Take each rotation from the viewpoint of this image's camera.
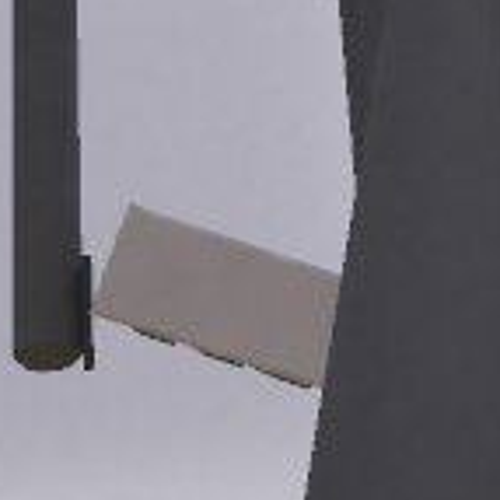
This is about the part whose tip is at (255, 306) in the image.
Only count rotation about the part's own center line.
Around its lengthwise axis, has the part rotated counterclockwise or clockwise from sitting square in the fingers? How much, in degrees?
Clockwise, 21.1 degrees
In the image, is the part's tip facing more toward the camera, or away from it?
Toward
